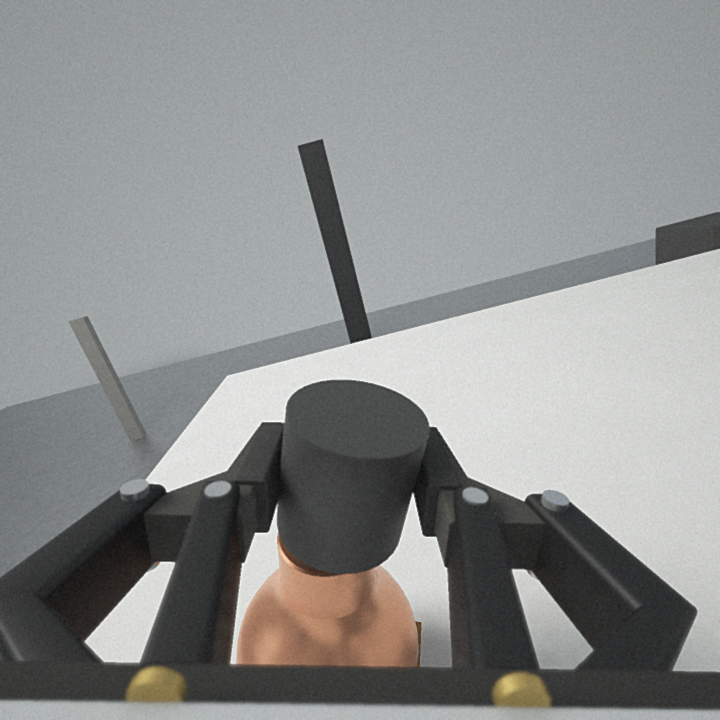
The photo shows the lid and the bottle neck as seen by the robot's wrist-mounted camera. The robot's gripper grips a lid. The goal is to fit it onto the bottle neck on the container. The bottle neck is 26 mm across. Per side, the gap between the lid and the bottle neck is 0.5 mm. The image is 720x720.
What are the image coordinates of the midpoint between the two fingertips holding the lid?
(349, 446)

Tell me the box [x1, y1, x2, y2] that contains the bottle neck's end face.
[278, 497, 375, 573]

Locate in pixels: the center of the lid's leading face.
(339, 518)

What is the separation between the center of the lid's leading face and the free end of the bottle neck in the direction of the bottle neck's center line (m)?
0.0043

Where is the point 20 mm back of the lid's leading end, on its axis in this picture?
(351, 455)

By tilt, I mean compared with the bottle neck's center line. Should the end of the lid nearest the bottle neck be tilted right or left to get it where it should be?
right

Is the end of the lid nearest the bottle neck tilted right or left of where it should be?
left

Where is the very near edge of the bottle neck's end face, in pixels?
(327, 573)

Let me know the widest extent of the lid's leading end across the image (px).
125

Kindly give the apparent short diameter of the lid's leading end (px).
98

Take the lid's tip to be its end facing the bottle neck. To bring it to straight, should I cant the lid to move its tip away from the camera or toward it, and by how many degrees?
Tip toward the camera, 2°

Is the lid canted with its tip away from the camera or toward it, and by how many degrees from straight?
Tip away from the camera, 2°

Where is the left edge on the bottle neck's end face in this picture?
(279, 532)

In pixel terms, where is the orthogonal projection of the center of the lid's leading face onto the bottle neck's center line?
(327, 518)

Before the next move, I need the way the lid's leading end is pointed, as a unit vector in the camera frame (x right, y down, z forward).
[-0.15, 0.90, 0.41]

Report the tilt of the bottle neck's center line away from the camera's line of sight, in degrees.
44

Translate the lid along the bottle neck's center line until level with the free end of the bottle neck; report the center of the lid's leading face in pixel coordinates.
(339, 531)

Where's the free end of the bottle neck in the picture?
(327, 531)
